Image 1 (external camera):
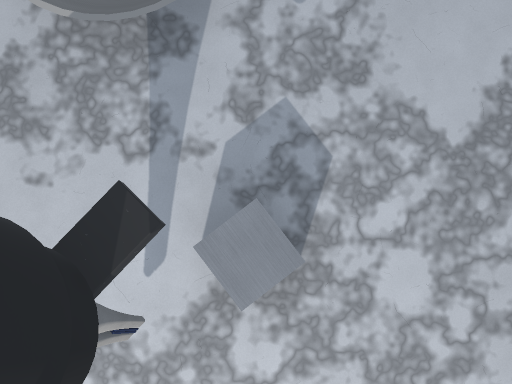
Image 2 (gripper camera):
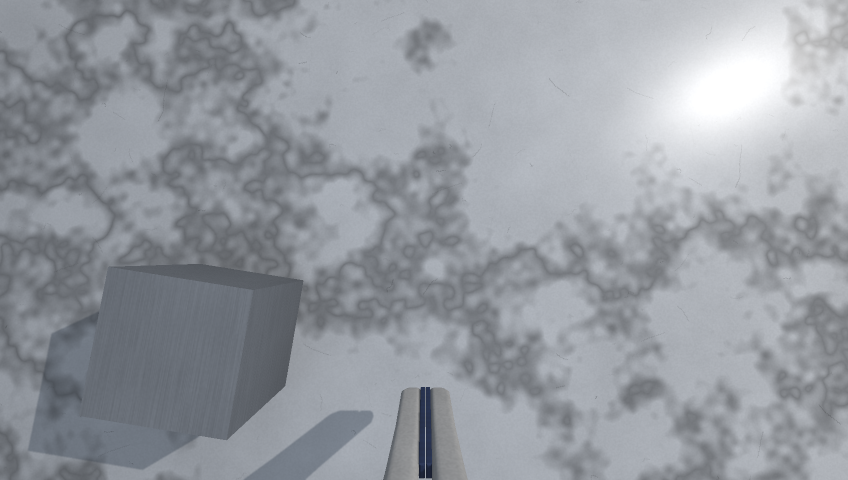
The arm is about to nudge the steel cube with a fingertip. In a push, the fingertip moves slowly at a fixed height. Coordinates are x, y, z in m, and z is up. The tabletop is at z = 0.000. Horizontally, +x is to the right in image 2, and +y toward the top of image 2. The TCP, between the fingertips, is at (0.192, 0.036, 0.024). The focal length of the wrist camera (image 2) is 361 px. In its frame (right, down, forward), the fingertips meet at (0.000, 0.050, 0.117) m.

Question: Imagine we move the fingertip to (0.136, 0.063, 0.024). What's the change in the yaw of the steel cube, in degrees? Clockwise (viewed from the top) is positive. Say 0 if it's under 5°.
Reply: -16

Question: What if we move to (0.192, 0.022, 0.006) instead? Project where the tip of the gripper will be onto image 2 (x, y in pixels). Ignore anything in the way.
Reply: (425, 414)

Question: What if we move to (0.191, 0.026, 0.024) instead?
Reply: (422, 423)

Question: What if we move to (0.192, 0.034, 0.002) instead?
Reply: (425, 378)

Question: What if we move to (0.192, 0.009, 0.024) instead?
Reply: (425, 478)

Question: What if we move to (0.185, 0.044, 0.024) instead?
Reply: (405, 368)
